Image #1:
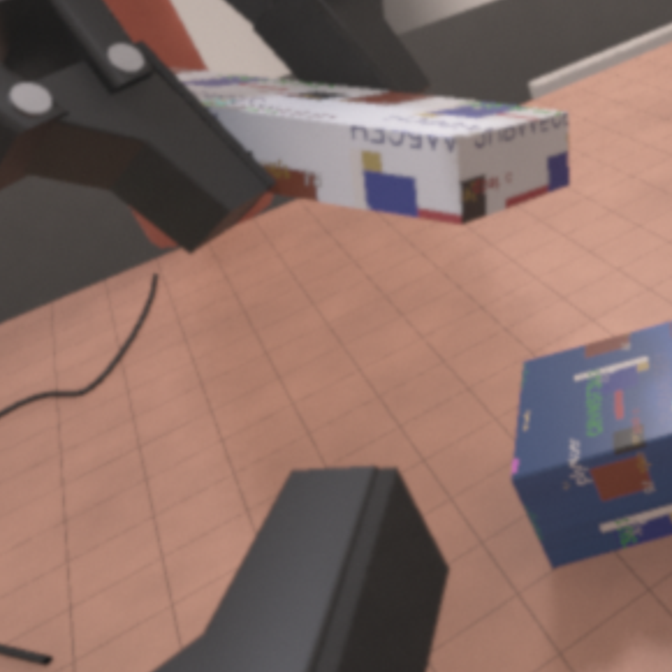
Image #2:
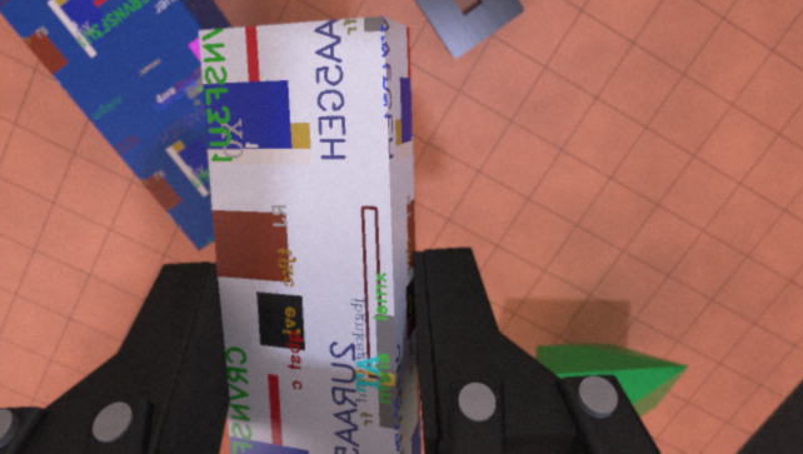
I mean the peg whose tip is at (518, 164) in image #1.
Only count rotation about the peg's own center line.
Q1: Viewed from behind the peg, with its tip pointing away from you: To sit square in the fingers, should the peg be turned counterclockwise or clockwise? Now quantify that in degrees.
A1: 16° clockwise
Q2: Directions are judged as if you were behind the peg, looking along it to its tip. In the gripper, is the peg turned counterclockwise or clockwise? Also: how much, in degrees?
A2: 16° counterclockwise
